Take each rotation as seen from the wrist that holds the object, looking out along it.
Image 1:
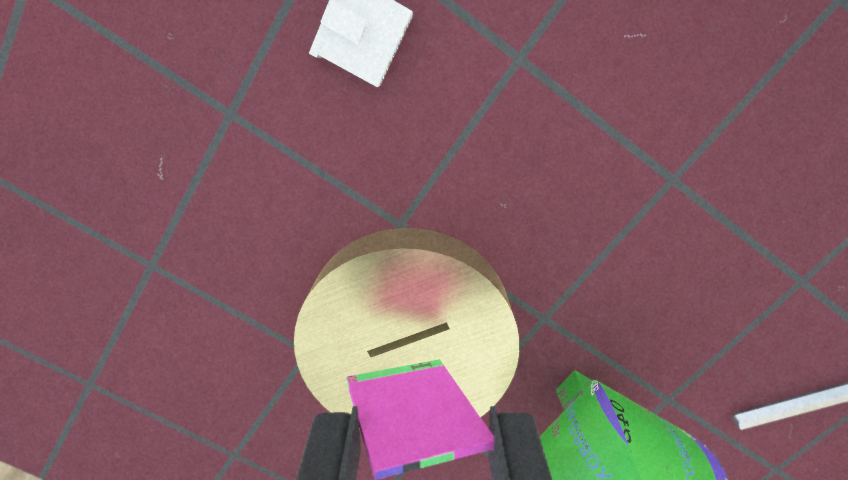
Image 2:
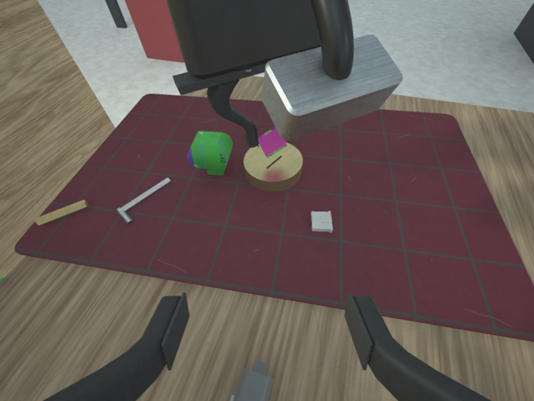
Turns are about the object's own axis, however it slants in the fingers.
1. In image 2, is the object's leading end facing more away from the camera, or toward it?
Away
